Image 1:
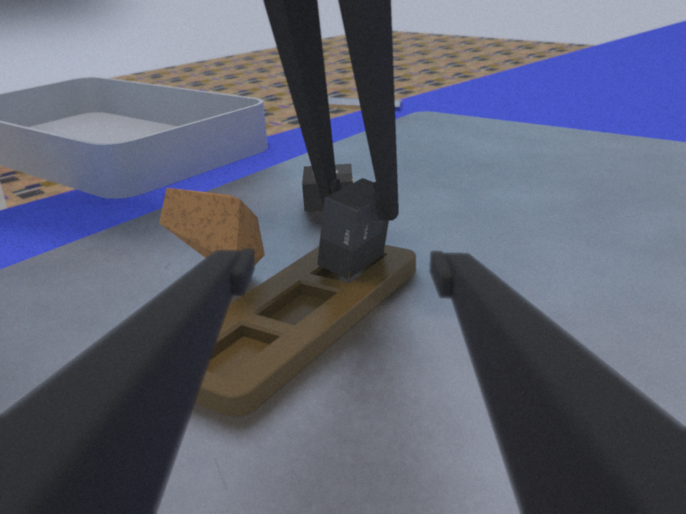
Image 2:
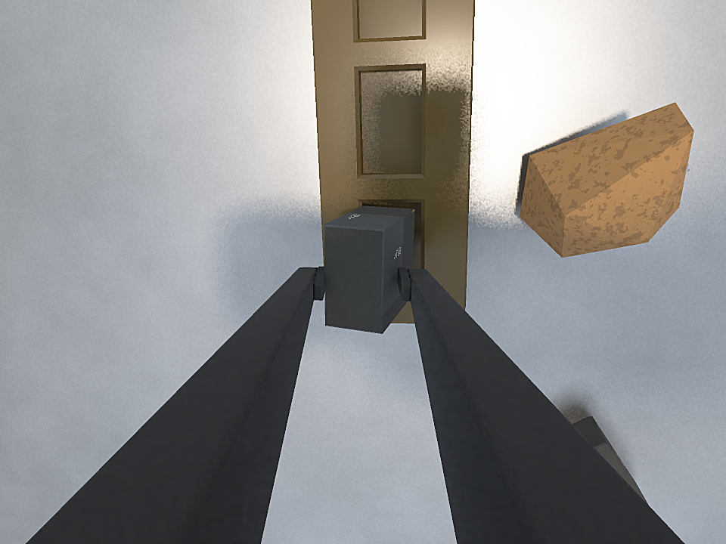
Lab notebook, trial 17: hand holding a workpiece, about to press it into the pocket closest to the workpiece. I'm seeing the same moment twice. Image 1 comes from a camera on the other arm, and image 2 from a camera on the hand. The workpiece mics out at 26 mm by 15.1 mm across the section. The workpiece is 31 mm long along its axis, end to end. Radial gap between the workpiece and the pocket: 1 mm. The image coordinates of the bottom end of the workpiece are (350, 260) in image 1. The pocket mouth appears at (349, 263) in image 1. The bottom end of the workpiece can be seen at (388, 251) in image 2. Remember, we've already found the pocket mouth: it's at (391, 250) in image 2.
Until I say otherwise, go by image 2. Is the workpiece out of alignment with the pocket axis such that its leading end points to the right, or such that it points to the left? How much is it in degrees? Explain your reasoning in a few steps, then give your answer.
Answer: Leading end at (388, 251)
30 mm back along its center line: (353, 279)
If it were straight, that would be at (378, 281)
The difference has a component of 25.1 px to the left
At about 4.14 px/mm, that's 25.1 / 4.14 = 6.1 mm
Its rear end leans asin(6.1 / 30) = 12° that way, so its leading end points to the right
Answer: right, 12°
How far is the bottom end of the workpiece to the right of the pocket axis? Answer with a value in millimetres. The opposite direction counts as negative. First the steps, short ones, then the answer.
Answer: Leading end at (388, 251), pocket at (391, 250)
Gap along the axis ≈ 1.6 mm
Pushed straight in, it lands at (388, 249)
Its miss has a component of 2.9 px to the left
Scale that way ≈ 3.37 px/mm
Offset = 2.9 / 3.37 = 0.9 mm
Answer: -0.9
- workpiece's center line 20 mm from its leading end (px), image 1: (356, 217)
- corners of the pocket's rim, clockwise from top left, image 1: (312, 273), (350, 247), (384, 254), (349, 281)
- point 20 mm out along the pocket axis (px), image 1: (346, 218)
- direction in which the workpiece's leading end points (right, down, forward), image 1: [-0.11, 0.85, 0.51]
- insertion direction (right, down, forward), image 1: [0.06, 0.91, 0.42]
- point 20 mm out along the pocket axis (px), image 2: (386, 268)
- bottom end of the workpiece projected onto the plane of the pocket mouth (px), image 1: (351, 263)
